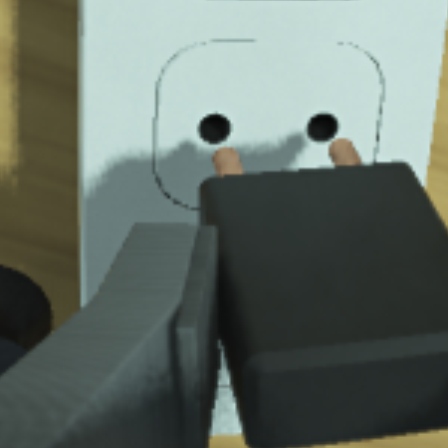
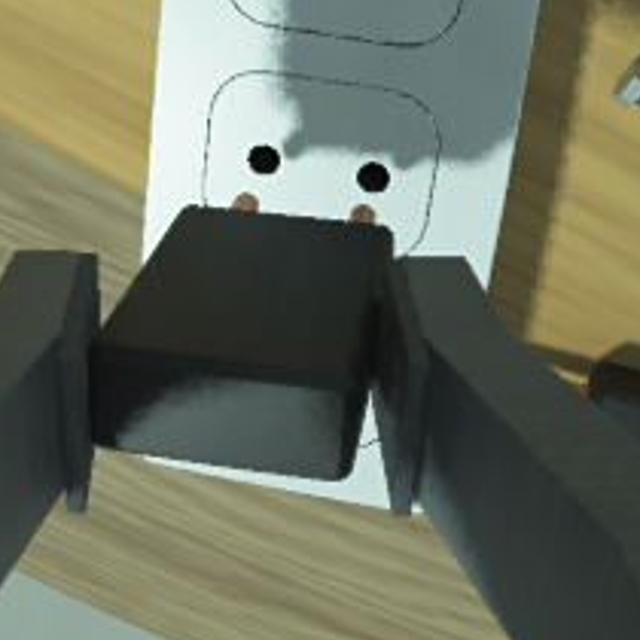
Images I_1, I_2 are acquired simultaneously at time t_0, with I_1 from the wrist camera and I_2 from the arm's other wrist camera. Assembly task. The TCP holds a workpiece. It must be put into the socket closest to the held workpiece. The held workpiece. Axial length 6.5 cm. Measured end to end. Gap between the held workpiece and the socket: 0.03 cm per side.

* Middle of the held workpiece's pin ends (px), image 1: [283, 152]
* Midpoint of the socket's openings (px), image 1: [269, 128]
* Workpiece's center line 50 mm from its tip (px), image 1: [352, 328]
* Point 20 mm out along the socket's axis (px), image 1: [289, 182]
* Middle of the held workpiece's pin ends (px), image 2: [305, 209]
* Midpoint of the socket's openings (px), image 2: [318, 168]
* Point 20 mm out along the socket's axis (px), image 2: [299, 212]
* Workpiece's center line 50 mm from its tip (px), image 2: [241, 358]
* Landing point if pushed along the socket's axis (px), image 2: [317, 180]
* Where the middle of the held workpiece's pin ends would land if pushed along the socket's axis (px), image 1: [269, 117]

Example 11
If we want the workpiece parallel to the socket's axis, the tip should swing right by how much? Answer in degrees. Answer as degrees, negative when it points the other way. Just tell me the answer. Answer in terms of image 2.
0

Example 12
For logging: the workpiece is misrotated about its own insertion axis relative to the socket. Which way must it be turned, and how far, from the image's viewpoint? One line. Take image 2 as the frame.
clockwise 4 degrees

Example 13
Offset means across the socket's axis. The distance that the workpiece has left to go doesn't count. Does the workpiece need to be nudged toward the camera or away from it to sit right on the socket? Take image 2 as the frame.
Toward it
